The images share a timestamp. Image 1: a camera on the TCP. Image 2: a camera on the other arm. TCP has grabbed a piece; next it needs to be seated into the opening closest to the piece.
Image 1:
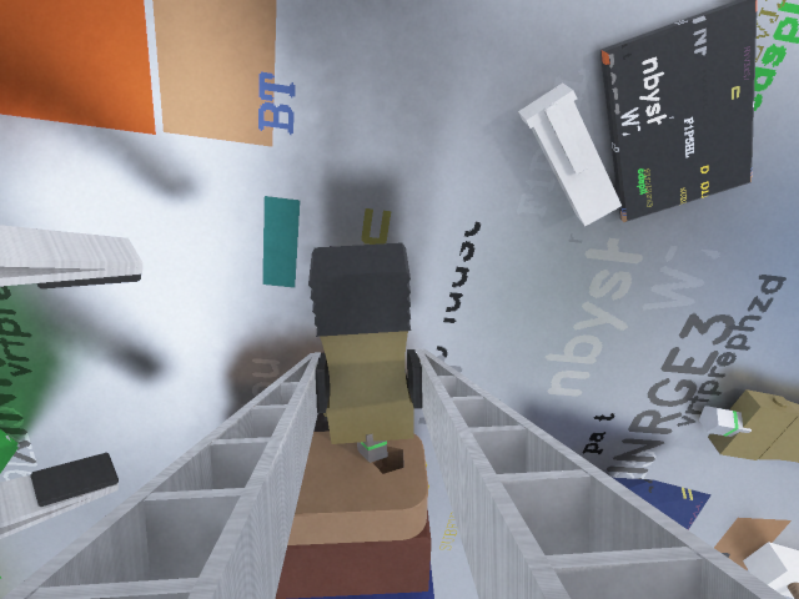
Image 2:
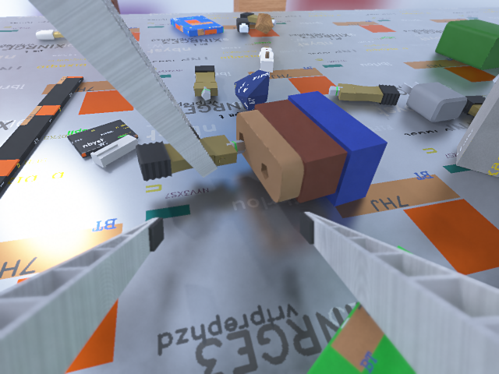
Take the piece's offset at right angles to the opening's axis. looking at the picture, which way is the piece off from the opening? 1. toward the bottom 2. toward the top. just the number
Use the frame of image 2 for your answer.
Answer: 1

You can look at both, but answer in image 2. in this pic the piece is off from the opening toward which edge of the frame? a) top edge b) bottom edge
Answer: b

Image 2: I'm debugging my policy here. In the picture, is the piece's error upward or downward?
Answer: Downward

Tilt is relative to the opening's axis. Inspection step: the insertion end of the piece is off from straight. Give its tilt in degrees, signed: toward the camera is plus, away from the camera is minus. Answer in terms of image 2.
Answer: -3.9°

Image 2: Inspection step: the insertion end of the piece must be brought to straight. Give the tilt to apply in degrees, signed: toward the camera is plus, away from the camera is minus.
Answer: 3.9°

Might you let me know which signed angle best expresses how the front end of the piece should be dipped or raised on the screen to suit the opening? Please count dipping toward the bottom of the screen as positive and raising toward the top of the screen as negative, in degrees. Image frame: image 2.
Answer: -2.4°

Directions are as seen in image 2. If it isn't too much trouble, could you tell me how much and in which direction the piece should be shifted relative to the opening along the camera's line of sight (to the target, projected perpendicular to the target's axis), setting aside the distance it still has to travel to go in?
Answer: 1.5 mm away from the camera

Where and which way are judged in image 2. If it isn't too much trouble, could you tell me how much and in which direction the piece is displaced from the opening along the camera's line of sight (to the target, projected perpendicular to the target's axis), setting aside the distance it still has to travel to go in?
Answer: 1.5 mm toward the camera

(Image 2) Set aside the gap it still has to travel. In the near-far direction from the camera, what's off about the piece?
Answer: It's too near the camera.
